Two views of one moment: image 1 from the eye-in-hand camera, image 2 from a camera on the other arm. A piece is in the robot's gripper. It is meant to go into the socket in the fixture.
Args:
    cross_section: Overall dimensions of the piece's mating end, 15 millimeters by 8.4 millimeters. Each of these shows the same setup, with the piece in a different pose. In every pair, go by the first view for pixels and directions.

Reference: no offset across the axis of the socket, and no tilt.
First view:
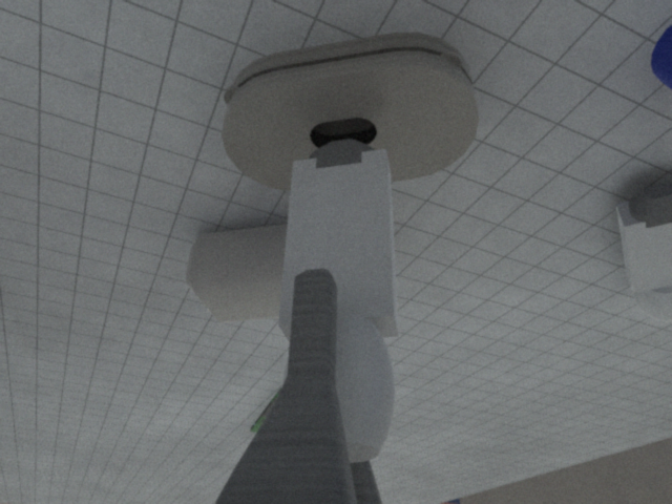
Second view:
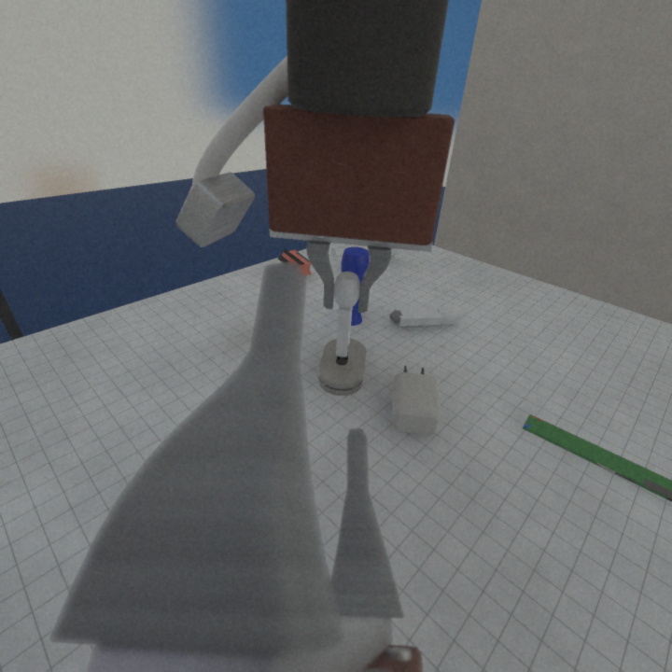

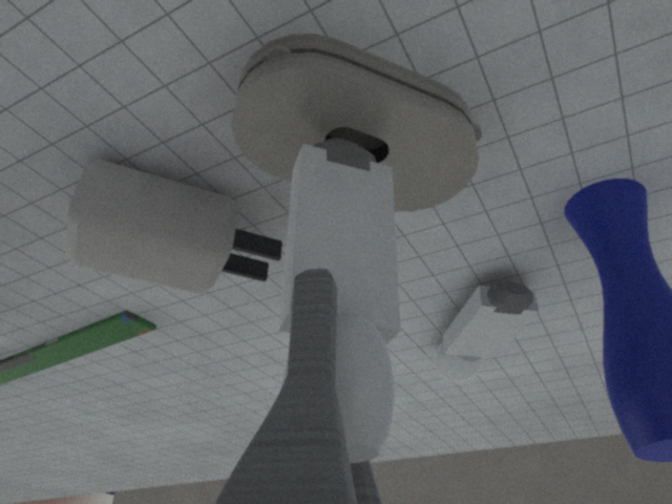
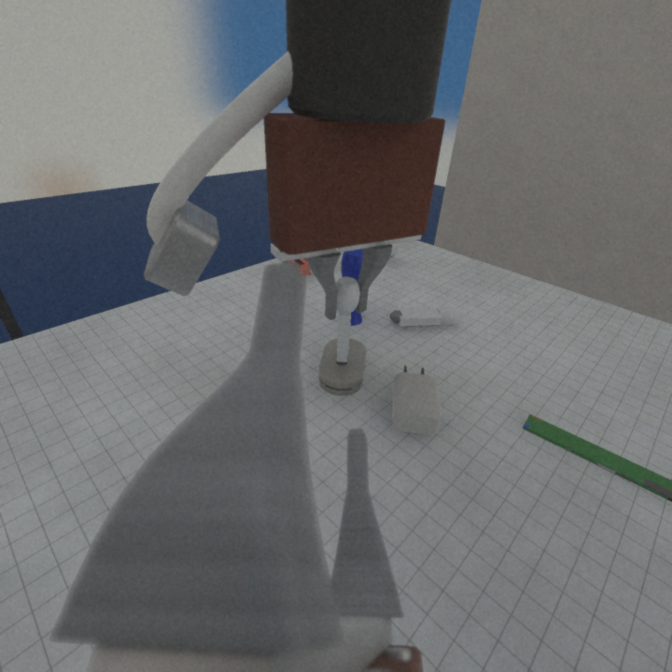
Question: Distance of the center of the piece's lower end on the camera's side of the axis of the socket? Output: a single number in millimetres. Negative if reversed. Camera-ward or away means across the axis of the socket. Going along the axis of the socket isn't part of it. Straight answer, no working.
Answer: 2
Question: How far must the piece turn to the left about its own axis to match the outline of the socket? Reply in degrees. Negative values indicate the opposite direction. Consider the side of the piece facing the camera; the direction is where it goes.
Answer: -6
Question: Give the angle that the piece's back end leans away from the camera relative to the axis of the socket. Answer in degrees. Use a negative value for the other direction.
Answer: 0
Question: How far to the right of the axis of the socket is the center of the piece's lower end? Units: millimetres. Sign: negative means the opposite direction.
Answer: -3
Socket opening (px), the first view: (357, 146)
